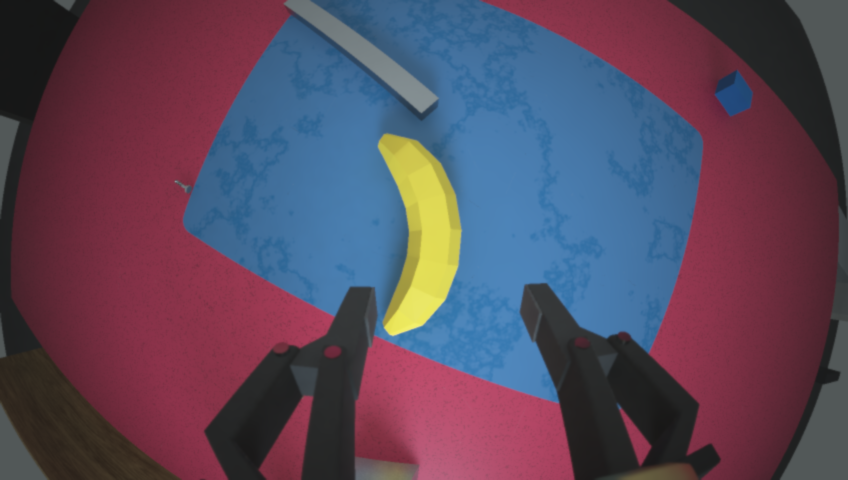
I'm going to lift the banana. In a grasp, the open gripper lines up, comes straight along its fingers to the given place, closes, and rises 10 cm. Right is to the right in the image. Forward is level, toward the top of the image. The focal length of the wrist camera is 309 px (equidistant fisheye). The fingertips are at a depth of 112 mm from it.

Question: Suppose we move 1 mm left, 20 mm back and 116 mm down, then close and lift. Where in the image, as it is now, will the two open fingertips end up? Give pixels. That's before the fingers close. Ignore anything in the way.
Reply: [399, 300] and [472, 299]

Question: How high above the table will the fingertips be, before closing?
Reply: -12 mm

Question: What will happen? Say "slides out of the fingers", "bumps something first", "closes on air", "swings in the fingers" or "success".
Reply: bumps something first
